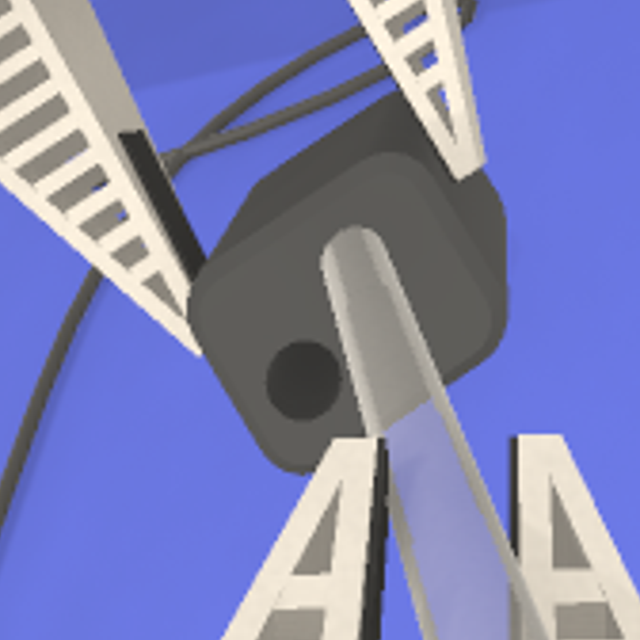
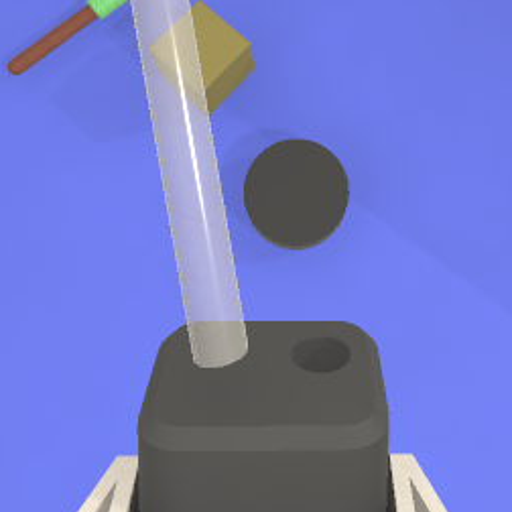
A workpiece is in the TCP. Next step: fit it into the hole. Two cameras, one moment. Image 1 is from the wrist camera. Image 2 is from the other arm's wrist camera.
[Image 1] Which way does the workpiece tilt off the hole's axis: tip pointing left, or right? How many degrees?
left, 11.5°

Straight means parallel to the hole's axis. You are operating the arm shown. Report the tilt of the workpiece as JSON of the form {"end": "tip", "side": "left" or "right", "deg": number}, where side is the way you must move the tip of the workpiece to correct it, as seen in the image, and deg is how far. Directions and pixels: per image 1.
{"end": "tip", "side": "right", "deg": 11.5}

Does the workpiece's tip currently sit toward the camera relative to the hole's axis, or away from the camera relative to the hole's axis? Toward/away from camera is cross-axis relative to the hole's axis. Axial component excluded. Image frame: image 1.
toward

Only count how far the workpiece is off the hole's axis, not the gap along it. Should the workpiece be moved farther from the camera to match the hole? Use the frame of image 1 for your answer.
Yes

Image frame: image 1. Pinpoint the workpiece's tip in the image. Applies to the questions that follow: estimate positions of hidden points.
(354, 260)

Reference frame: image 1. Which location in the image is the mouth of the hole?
(303, 380)

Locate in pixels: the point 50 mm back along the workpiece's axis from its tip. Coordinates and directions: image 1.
(444, 522)

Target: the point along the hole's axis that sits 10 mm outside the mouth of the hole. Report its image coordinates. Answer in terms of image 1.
(288, 425)

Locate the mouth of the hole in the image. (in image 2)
(320, 353)

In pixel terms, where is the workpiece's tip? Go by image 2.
(221, 353)

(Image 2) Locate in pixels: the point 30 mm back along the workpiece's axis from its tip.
(174, 86)

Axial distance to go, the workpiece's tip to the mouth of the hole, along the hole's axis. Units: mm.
5.4 mm

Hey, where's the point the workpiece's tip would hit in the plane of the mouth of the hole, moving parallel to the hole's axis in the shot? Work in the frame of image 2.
(221, 397)

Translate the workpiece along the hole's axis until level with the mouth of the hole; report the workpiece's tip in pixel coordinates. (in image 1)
(359, 242)

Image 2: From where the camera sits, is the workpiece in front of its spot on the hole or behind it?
in front

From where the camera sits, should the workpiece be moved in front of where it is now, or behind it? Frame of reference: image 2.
behind

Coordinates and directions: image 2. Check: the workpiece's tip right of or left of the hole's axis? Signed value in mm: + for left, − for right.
11.5

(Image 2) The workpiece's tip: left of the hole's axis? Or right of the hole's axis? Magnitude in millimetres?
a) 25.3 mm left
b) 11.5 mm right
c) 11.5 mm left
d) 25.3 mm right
c
